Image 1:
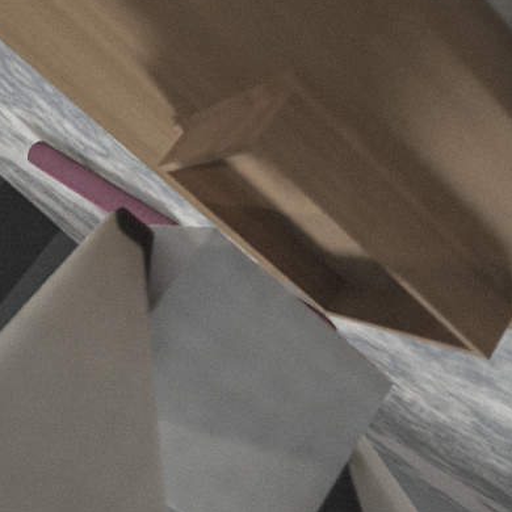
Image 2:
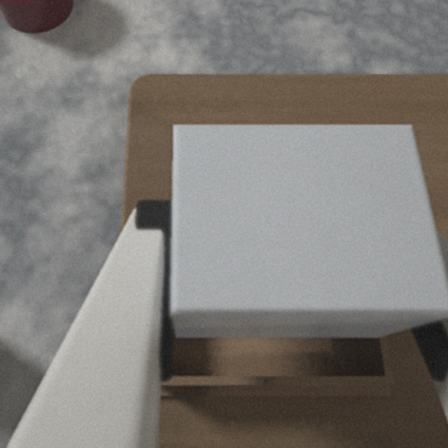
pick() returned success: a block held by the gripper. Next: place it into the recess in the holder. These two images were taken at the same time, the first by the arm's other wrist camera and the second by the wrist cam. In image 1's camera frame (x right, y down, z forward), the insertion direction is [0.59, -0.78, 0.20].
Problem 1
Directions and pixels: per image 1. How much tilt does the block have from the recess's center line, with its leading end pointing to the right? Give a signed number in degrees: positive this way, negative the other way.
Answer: 0
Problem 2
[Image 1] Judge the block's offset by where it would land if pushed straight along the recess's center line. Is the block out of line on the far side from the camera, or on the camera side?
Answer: On the far side from the camera, 3 mm.
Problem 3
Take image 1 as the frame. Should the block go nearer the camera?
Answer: Yes
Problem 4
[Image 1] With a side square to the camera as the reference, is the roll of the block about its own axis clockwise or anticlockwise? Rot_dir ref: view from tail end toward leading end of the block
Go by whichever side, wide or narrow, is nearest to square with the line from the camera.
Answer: clockwise
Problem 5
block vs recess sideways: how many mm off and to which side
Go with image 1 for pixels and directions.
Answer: 1 mm, left
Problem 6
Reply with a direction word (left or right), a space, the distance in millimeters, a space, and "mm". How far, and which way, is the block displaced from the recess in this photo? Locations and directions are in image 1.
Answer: left 1 mm
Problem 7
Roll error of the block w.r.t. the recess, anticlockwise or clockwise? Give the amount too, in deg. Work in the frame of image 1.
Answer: 0°
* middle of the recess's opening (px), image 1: (300, 250)
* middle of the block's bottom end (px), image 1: (261, 293)
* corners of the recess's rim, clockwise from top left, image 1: (165, 171), (257, 150), (473, 351), (326, 311)
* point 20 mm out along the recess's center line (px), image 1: (234, 348)
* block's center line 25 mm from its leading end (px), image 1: (176, 418)
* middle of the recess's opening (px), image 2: (266, 284)
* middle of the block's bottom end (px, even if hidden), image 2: (271, 261)
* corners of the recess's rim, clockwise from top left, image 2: (164, 205), (358, 205), (385, 376), (160, 376)
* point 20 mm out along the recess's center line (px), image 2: (281, 265)
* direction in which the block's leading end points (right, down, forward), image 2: [0.00, 0.47, 0.88]
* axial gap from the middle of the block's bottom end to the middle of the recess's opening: 10 mm
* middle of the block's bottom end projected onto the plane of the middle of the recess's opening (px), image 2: (265, 270)
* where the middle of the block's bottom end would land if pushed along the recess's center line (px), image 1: (290, 250)
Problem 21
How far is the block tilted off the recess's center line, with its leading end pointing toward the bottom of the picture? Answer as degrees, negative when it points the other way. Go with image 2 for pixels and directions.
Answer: 0
